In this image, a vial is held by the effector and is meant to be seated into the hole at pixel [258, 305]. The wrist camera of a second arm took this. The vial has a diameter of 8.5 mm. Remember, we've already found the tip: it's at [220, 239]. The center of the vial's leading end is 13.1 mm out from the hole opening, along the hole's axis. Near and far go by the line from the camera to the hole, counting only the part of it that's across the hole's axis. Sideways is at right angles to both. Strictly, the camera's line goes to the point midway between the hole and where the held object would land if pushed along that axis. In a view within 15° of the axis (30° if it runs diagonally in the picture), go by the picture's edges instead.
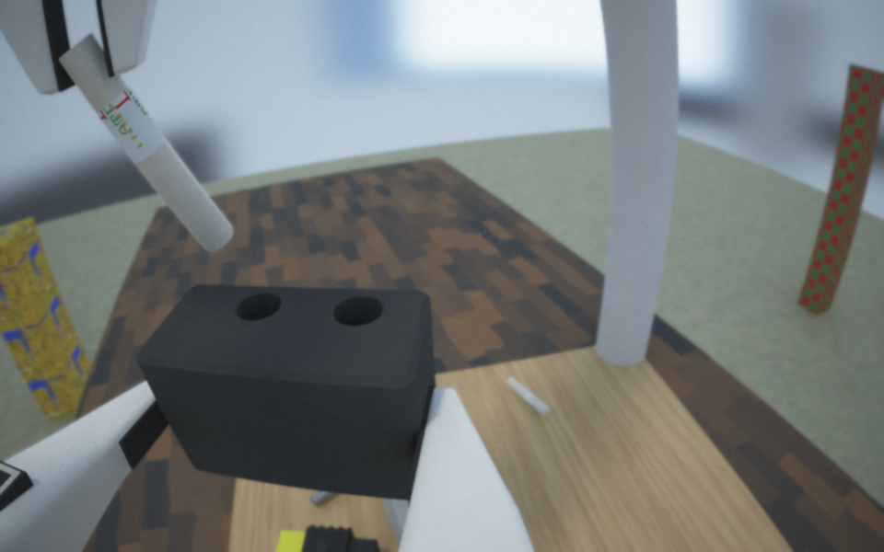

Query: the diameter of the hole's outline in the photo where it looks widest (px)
46 px
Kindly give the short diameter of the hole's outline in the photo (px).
25 px
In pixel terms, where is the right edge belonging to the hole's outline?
[280, 299]
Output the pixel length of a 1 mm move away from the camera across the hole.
2.3
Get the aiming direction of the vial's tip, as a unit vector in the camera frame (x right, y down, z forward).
[0.34, 0.65, 0.69]
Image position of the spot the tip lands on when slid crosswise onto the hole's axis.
[244, 256]
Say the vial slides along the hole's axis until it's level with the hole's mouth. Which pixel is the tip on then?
[233, 286]
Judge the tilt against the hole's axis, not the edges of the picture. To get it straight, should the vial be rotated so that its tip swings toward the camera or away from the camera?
Toward the camera
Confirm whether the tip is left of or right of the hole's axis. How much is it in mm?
Left, 5 mm
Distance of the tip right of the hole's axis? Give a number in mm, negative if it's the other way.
-5
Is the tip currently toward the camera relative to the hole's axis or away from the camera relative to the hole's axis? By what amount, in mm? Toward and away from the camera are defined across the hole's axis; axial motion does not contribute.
Away, 12 mm
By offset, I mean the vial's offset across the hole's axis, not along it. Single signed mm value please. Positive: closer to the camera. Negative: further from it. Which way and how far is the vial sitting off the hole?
-12
